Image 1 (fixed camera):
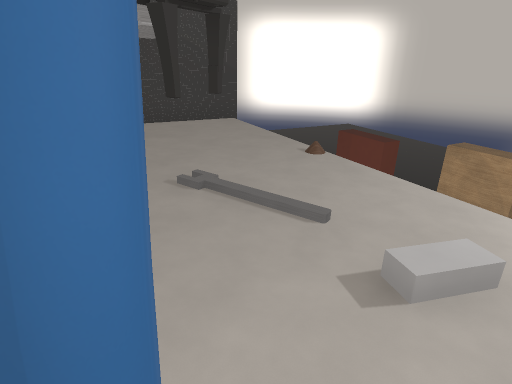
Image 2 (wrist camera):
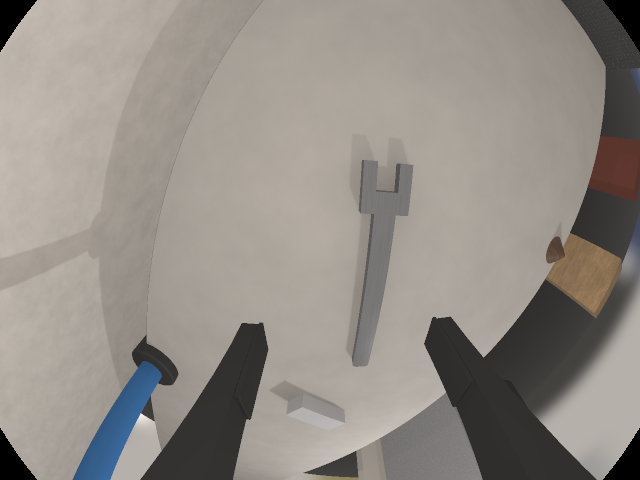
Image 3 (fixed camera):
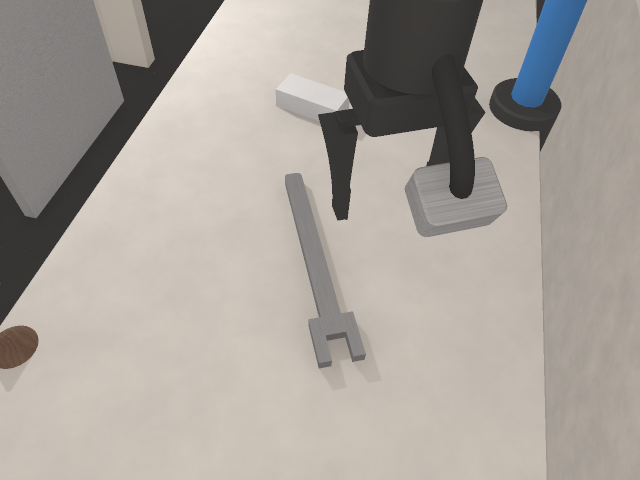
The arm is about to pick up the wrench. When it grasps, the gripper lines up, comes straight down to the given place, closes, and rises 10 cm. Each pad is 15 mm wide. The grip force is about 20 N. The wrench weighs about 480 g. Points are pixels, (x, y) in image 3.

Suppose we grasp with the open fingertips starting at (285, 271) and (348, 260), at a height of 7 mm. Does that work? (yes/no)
yes
